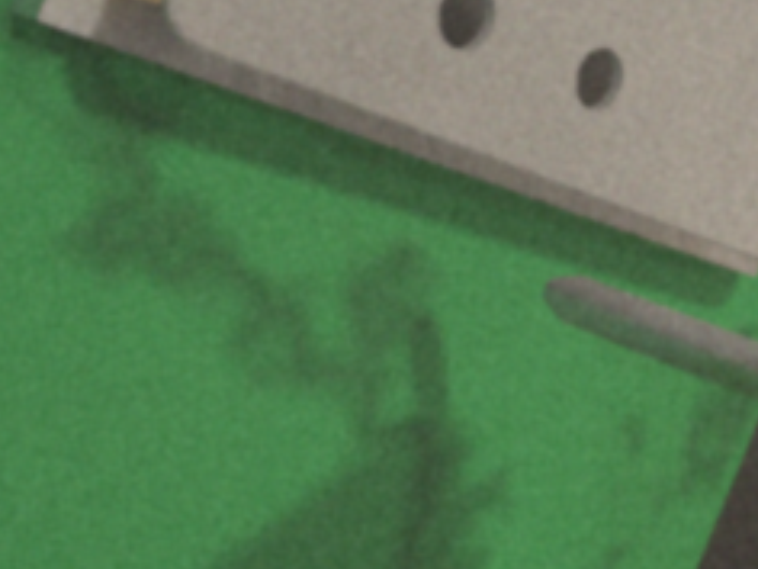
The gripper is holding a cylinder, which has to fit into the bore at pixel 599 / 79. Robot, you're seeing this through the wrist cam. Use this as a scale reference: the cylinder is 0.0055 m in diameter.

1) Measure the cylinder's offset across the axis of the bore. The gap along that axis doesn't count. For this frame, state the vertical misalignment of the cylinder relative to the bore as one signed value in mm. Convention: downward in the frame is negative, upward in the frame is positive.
-23.8 mm

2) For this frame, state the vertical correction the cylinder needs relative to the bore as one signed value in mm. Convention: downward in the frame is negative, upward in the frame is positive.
+23.8 mm

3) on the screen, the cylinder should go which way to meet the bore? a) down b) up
b
